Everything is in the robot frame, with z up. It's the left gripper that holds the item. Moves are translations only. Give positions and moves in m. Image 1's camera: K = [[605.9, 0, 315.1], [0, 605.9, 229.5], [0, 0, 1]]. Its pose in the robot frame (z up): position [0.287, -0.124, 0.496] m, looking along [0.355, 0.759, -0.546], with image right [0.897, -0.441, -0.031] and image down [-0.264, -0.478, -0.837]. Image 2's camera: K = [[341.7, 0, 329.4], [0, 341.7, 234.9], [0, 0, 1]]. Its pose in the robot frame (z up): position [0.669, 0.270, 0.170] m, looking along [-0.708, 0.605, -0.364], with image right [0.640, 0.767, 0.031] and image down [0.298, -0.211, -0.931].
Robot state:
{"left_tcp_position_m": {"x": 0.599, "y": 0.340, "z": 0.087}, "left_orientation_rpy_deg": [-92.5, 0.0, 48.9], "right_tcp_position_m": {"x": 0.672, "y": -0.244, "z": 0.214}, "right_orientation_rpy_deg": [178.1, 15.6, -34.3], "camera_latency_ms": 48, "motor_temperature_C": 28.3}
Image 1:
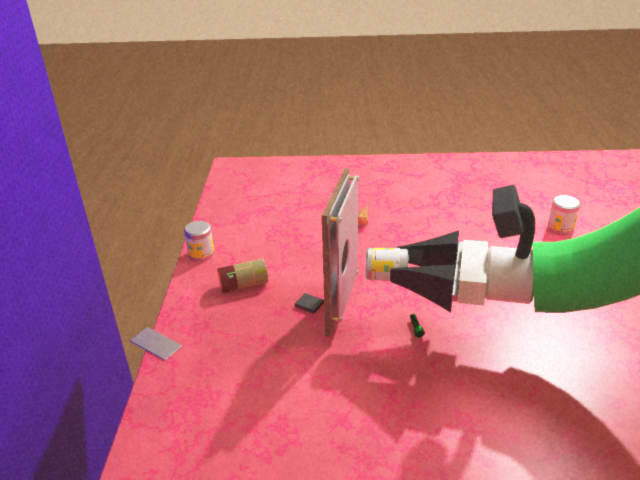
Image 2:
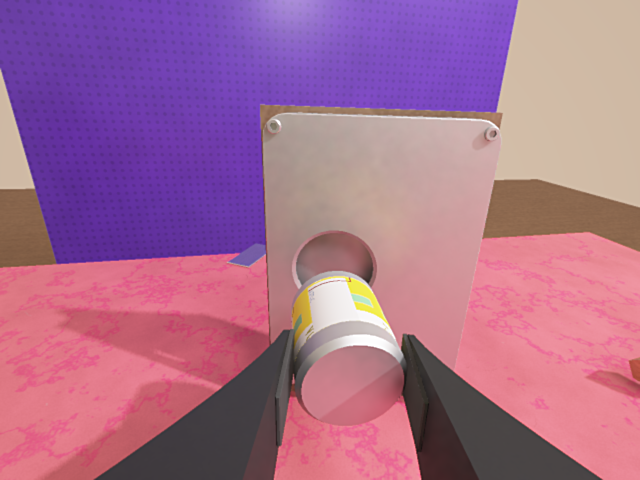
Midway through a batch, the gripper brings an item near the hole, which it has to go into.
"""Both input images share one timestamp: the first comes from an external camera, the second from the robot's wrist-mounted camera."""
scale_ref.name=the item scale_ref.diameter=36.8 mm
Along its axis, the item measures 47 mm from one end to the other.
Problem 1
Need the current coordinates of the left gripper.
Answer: {"x": 0.599, "y": 0.340, "z": 0.087}
